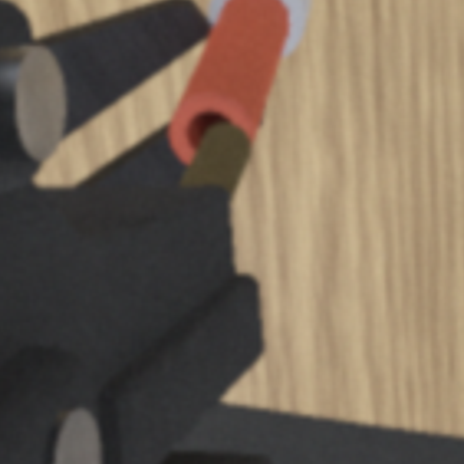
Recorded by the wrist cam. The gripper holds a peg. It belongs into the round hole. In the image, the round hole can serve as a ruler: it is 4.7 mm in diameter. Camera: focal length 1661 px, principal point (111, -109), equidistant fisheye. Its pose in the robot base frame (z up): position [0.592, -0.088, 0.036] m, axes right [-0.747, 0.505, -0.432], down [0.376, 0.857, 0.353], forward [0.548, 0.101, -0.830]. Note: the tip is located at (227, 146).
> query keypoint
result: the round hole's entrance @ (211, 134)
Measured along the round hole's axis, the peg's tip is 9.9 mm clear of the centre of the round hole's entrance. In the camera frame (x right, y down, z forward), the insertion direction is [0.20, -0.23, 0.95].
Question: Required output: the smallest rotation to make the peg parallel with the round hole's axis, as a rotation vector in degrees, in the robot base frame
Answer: [-3, 1, -1]
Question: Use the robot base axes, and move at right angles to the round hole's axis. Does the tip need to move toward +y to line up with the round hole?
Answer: Yes
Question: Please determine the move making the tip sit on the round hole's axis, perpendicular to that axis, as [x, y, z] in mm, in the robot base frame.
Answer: [3.7, 1.1, 1.1]
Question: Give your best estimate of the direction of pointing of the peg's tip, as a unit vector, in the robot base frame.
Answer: [0.31, 0.06, -0.95]
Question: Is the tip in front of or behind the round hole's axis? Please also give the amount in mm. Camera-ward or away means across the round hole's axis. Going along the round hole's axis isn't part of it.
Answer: In front, 3.7 mm
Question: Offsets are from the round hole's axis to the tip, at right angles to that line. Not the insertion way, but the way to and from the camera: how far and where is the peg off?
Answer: 3.7 mm too close to the camera
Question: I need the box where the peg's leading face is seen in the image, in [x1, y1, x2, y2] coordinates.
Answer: [201, 122, 252, 170]
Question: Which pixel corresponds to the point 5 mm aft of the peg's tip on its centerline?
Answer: (218, 165)
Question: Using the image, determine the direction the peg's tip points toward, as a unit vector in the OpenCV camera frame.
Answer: [0.21, -0.17, 0.96]
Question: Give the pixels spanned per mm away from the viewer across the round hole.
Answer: 9.9
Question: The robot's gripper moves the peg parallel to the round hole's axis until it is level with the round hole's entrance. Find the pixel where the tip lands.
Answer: (241, 106)
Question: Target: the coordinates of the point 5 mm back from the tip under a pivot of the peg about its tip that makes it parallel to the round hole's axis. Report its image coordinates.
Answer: (219, 169)
